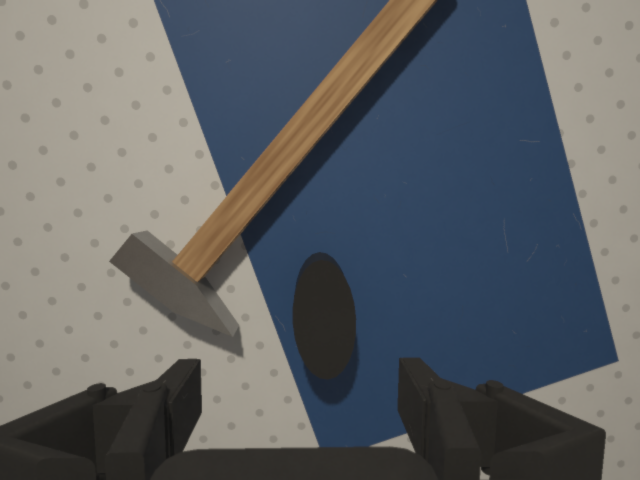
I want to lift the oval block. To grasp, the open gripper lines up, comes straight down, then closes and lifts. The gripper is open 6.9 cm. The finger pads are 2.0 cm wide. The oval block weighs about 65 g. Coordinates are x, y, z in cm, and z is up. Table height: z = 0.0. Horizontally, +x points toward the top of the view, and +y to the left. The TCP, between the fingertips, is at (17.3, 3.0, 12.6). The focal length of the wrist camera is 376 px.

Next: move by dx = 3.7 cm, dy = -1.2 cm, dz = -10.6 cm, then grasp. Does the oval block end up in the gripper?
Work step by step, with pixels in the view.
Open fingertips: (267, 242) and (378, 243)
Their height above the table: 2.0 cm
Way in: clear.
The fingers overlap it by 1.3 cm from their tips.
They meet a corner or a slope.
That's too steep for friction to hold.
Answer: No

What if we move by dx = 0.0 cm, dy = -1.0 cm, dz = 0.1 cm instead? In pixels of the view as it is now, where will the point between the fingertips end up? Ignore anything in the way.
(327, 385)

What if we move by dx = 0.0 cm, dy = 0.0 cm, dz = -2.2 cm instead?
(301, 357)

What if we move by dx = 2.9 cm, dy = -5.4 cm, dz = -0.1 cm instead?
(454, 302)

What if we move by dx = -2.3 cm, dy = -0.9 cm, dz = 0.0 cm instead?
(327, 444)
